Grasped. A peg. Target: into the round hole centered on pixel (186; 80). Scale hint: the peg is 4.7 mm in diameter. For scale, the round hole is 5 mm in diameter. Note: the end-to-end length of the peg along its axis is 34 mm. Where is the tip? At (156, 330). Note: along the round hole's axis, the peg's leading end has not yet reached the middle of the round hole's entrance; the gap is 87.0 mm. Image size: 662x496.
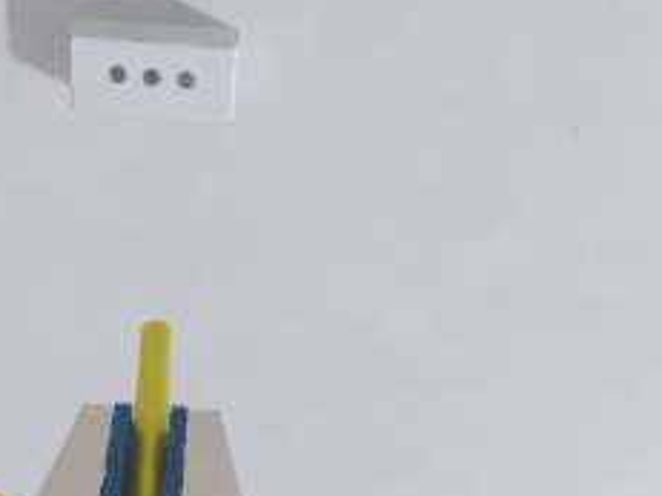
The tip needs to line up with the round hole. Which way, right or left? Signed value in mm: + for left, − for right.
2.9

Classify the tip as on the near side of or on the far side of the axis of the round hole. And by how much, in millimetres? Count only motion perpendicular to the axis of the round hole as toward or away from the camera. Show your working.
Tip at (156, 330), round hole at (186, 80)
Gap along the axis ≈ 87.0 mm
Pushed straight in, it lands at (201, 64)
Its miss has a component of 18.4 px to the near side
Scale that way ≈ 3.6 px/mm
Offset = 18.4 / 3.6 = 5.1 mm
Final answer: near side, 5.1 mm

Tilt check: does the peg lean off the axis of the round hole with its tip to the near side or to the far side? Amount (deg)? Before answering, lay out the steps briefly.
If it were straight, the peg would be seen about 48° from end-on
It's seen about 47° from end-on
Its rear end leans 48 - 47 = 1° to the near side, so its tip points to the far side
Final answer: far side, 1 deg

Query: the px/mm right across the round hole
4.1

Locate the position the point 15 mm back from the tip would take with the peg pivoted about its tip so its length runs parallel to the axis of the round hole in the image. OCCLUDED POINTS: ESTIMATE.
(143, 407)

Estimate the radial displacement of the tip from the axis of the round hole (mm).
5.9 mm
